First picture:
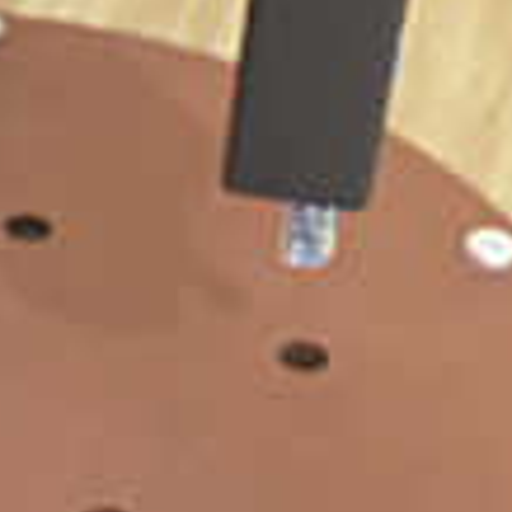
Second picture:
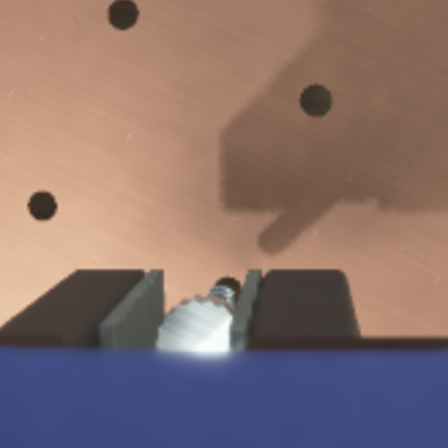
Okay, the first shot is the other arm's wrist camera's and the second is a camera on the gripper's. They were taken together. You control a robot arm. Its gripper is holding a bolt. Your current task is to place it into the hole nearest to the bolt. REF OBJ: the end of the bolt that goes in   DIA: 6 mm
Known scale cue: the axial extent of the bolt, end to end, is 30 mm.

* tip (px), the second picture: (220, 299)
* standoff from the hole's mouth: 15.2 mm
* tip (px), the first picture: (305, 254)
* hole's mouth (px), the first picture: (303, 356)
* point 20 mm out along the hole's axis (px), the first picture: (327, 224)
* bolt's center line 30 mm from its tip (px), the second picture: (201, 345)
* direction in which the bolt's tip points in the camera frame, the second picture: [0.00, -0.19, 0.98]
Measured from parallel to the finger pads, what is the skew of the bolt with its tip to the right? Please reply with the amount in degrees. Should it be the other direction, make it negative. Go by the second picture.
0
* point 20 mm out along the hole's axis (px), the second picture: (218, 316)
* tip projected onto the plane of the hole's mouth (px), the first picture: (287, 354)
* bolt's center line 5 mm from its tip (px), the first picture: (311, 220)
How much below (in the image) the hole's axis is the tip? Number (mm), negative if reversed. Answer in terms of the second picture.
-2.0
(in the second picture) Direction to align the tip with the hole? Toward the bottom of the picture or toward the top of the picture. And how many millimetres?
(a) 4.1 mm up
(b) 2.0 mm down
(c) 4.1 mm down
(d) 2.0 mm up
b
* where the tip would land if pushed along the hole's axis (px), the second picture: (227, 282)
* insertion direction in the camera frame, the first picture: [-0.03, 0.72, 0.69]
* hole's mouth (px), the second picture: (227, 292)
